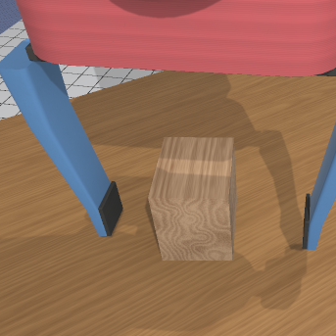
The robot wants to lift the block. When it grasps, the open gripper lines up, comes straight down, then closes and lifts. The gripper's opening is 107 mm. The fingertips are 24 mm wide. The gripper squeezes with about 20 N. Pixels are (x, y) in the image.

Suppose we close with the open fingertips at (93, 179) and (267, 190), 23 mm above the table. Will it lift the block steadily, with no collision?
Yes
